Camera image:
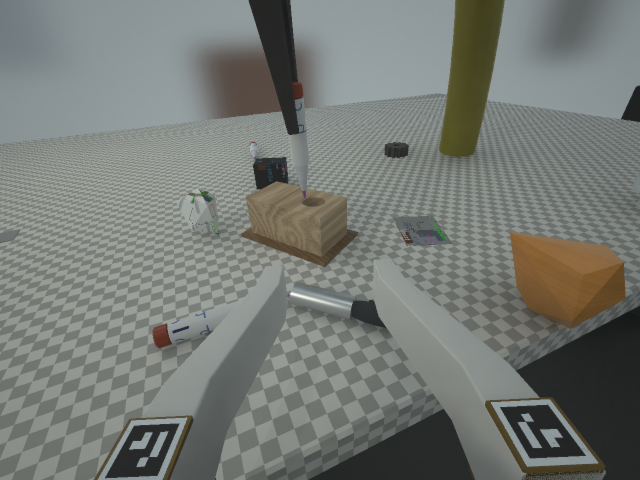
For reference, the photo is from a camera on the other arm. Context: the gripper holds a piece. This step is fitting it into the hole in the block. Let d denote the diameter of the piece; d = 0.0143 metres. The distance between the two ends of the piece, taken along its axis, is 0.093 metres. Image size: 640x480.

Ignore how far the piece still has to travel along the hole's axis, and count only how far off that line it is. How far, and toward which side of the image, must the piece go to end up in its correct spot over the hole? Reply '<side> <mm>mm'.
right 8.2mm
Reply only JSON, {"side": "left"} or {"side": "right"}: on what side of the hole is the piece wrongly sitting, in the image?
{"side": "left"}
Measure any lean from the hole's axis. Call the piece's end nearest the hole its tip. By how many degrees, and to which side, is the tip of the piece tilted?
2° to the right
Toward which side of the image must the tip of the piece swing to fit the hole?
Left
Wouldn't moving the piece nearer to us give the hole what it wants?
No
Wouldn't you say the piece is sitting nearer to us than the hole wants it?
Yes
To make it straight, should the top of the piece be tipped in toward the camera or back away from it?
It should be tipped 4 degrees back away from the camera.
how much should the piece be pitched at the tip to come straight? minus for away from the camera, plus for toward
+4°
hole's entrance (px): [313, 200]
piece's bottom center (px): [304, 198]
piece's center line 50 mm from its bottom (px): [298, 142]
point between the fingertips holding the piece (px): [295, 131]
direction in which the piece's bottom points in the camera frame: [0.07, 0.80, 0.59]
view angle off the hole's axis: 65°
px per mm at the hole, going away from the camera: 0.5
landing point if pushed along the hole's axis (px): [305, 205]
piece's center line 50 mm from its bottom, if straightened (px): [300, 141]
